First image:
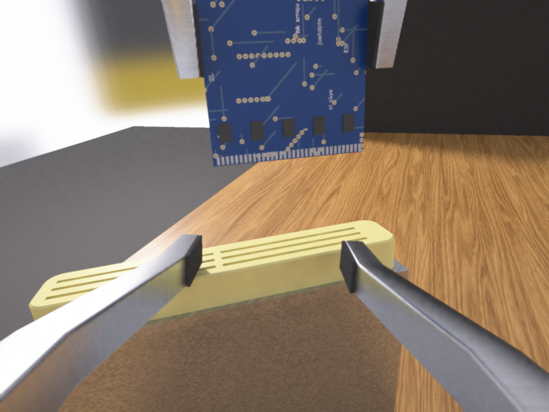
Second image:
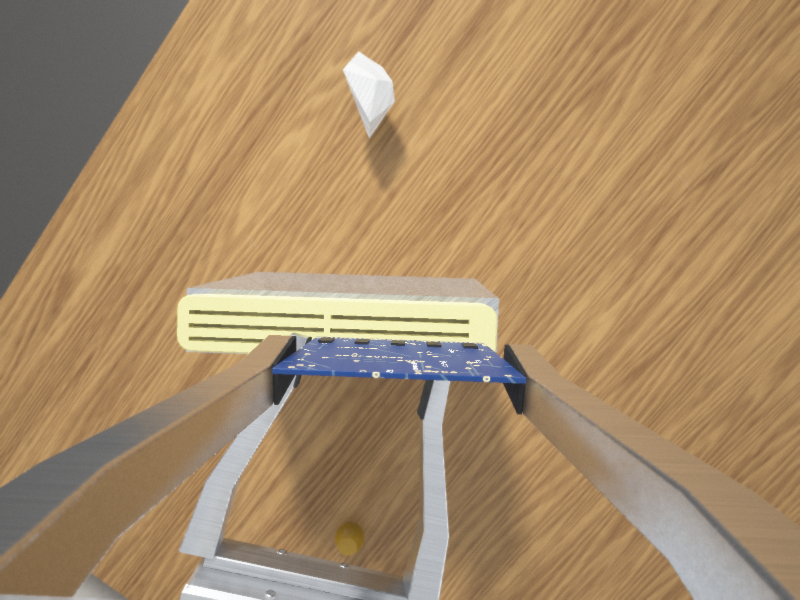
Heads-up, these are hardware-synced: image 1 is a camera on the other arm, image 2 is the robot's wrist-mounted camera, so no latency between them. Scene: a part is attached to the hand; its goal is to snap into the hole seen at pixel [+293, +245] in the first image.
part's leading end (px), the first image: [291, 158]
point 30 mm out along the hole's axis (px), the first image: [288, 186]
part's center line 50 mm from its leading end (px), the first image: [286, 37]
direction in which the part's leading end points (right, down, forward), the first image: [0.06, 0.94, 0.33]
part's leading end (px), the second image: [400, 341]
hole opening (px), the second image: [399, 333]
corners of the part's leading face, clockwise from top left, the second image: [320, 336], [480, 342], [480, 346], [320, 340]
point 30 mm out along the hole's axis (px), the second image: [396, 340]
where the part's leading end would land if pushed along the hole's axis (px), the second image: [403, 330]
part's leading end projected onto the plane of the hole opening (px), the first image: [297, 243]
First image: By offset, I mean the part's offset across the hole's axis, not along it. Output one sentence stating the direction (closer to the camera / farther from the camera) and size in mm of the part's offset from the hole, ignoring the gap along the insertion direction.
The part is 2 mm farther from the camera.
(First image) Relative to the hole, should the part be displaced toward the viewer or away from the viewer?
Toward the viewer
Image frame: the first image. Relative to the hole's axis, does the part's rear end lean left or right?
right
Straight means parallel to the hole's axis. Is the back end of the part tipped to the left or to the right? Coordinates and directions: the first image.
right
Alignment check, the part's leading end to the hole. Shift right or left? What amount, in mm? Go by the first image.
left, 2 mm
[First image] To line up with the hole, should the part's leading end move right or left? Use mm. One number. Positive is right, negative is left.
-2
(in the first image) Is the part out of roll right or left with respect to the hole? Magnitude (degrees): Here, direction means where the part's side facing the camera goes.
0°
